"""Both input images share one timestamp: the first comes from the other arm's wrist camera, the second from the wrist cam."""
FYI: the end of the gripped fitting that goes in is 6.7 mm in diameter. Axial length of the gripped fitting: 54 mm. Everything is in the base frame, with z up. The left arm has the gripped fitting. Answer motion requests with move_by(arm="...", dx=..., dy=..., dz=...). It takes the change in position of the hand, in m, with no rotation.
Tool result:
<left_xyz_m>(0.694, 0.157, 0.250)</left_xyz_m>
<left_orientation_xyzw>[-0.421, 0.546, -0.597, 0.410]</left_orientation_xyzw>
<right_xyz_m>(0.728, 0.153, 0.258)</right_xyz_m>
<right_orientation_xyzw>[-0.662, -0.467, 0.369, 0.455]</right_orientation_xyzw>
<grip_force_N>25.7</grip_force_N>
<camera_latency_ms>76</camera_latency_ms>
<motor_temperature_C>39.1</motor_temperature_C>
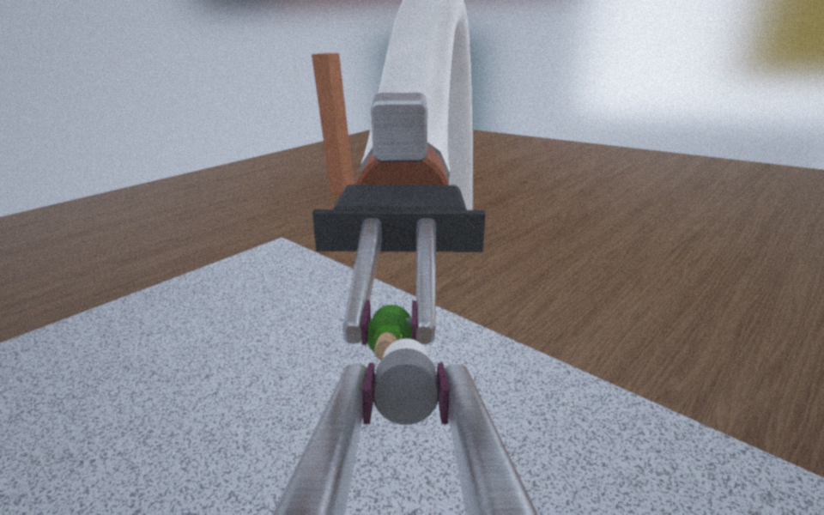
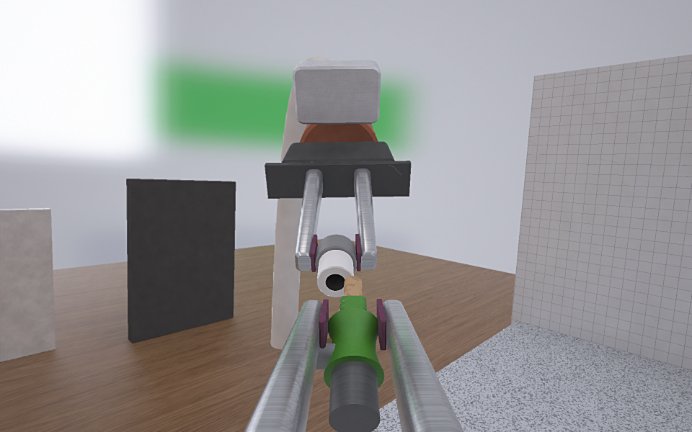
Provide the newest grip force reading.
25.7 N
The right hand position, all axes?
(0.728, 0.153, 0.258)
